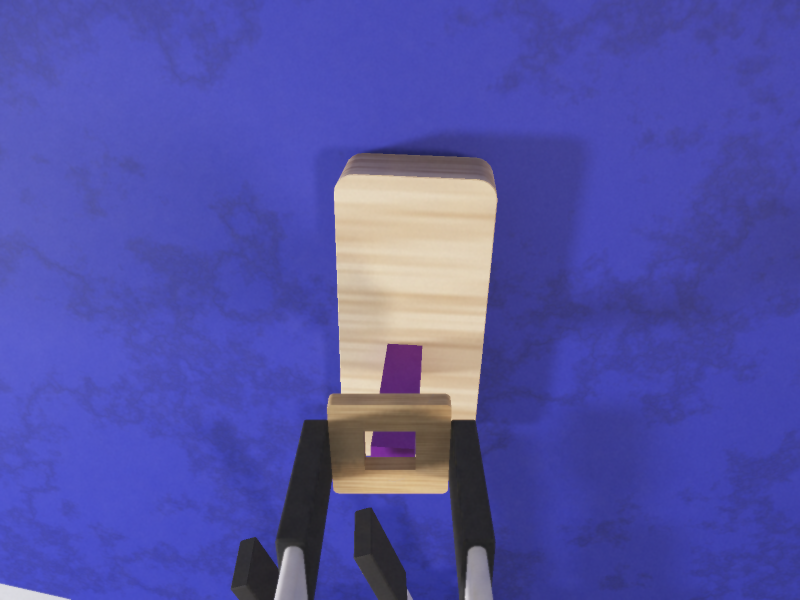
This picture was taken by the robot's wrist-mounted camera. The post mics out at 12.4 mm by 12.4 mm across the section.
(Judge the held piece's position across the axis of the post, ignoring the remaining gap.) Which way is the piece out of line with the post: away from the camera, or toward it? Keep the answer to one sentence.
It is out of line toward the camera.
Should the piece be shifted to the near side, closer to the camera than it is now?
No
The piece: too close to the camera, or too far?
Too close
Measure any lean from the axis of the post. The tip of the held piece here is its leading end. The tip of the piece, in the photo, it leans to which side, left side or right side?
left
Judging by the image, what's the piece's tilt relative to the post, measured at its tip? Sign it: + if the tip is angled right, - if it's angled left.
-3.8°
